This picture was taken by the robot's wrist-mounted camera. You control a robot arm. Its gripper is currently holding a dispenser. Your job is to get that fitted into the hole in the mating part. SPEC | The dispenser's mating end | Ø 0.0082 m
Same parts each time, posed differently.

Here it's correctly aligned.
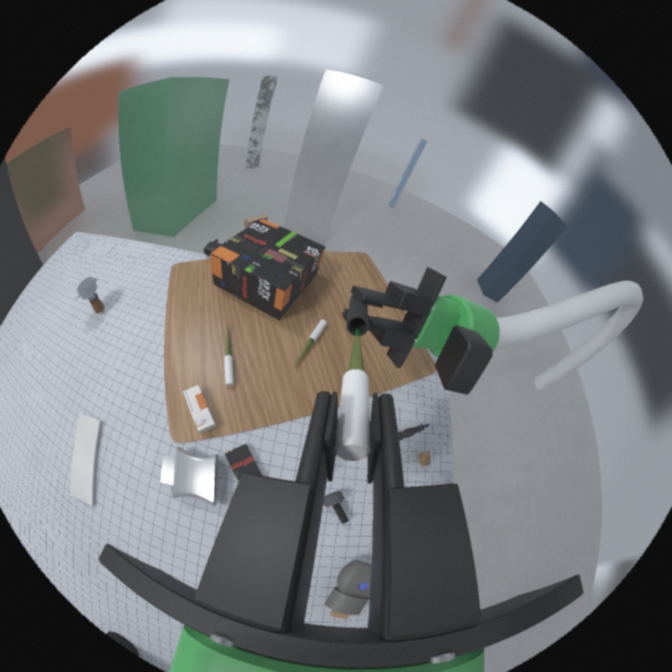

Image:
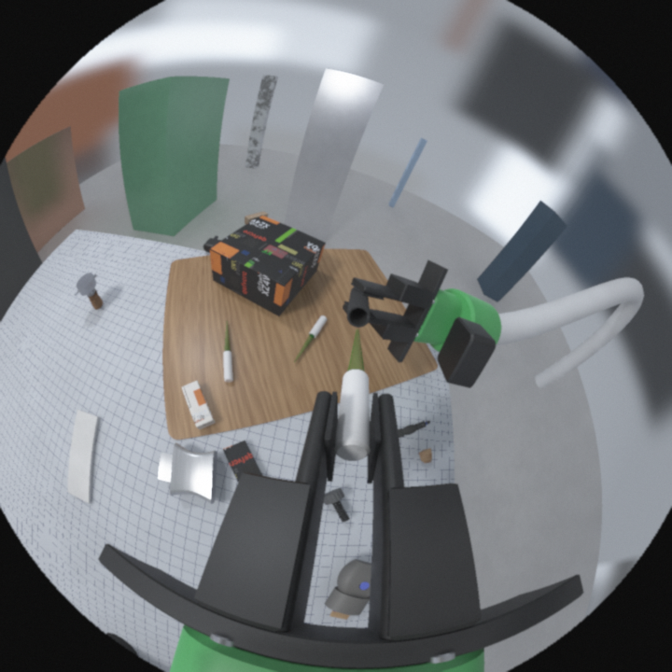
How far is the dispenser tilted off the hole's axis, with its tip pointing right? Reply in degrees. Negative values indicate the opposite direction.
0.0

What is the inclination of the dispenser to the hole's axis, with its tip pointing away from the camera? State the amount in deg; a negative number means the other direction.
0.0

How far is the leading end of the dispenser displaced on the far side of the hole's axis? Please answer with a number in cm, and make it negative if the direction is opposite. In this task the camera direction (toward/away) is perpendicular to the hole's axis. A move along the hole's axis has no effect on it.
0.6
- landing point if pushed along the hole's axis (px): (357, 326)
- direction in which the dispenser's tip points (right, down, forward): [0.10, -0.44, 0.89]
